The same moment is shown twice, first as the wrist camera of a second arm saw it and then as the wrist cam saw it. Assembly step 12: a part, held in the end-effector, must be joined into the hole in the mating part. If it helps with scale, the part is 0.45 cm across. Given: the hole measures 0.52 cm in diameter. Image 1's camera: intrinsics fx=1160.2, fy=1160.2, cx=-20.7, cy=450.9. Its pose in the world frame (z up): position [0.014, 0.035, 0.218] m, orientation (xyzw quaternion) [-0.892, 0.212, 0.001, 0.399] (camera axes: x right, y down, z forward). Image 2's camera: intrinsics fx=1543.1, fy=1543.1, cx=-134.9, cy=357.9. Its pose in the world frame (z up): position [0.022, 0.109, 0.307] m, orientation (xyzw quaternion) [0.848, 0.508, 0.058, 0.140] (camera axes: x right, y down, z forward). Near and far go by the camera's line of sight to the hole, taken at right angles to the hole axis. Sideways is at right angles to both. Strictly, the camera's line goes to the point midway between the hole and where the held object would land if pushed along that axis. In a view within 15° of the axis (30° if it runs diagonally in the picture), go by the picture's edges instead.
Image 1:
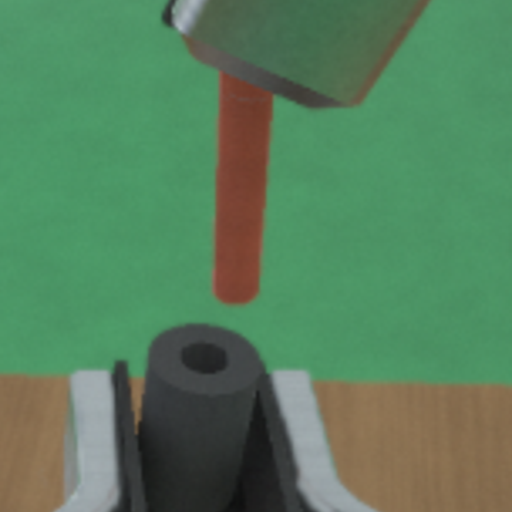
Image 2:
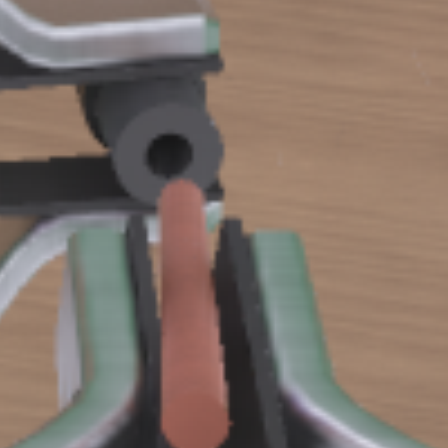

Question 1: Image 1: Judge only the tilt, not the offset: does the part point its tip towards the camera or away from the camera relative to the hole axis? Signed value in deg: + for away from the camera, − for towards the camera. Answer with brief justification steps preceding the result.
If it were straight, the part would be seen about 55° from end-on
It's seen about 46° from end-on
Its rear end leans 55 - 46 = 9° towards the camera, so its tip points away from the camera
Final answer: 9

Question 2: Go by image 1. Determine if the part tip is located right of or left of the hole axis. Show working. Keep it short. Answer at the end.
Tip at (235, 289), hole at (204, 357)
Gap along the axis ≈ 8.8 mm
Pushed straight in, it lands at (222, 358)
Its miss has a component of 18.0 px right
Scale that way ≈ 9.74 px/mm
Offset = 18.0 / 9.74 = 1.8 mm
Final answer: right

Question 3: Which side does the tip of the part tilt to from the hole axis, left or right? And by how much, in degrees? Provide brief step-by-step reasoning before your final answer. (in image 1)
Tip at (235, 289)
20 mm back along its center line: (244, 120)
If it were straight, that would be at (270, 101)
The difference has a component of 22.1 px left
At about 11.78 px/mm, that's 22.1 / 11.78 = 1.9 mm
Its rear end leans asin(1.9 / 20) = 5° that way, so its tip points right
Final answer: right, 5 degrees

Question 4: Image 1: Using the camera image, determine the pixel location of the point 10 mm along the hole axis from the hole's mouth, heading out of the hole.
(218, 279)

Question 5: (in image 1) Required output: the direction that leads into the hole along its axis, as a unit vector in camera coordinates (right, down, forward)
[0.00, 0.72, 0.69]

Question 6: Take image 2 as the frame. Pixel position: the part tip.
(181, 201)

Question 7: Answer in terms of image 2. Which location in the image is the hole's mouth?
(168, 155)

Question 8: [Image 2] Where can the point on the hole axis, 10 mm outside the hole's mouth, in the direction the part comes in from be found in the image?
(183, 188)

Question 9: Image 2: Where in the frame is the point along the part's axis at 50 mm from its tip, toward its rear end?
(191, 366)

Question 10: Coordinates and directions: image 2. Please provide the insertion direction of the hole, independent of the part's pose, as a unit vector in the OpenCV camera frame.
[0.03, -0.45, 0.89]

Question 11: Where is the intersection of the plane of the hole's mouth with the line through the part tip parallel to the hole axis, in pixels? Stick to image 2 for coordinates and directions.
(168, 172)
